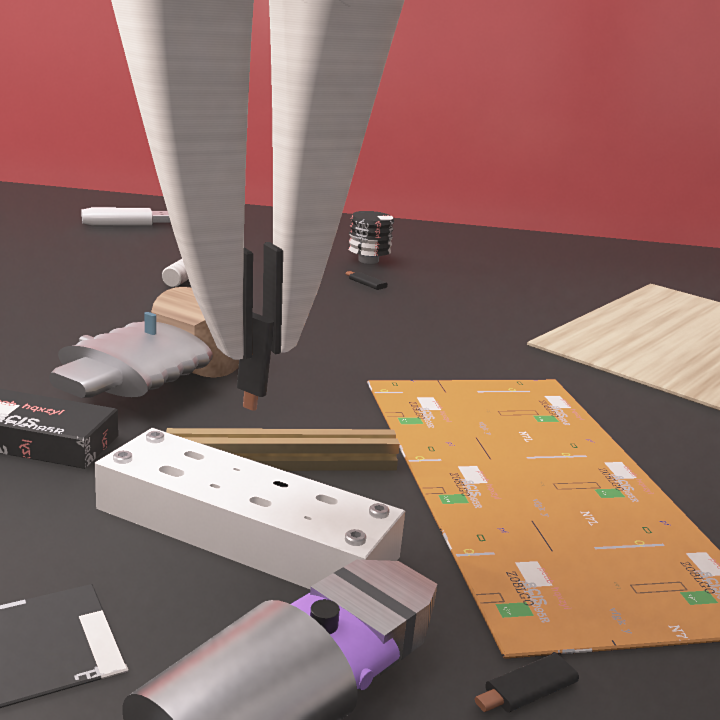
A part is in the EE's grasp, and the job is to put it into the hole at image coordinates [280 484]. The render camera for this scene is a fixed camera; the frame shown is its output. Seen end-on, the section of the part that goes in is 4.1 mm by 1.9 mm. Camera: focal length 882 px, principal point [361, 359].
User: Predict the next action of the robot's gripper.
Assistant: Swing the part's back end 3 deg left, pivoting on its leading end. Roll it 4 deg counterclockwise, as seen from its back end. Move the part 9.4 mm right and 2.6 mm away from the camera. Then slide it straight in.
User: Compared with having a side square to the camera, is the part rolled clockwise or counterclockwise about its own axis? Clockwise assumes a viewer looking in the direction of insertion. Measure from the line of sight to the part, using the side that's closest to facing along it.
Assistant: clockwise
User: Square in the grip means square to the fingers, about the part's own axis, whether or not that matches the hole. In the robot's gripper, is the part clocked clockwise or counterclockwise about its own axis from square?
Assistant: counterclockwise
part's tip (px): [249, 407]
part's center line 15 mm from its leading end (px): [254, 356]
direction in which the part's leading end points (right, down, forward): [-0.14, 0.90, 0.40]
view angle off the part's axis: 62 deg
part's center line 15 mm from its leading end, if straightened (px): [252, 355]
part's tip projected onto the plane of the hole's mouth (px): [246, 487]
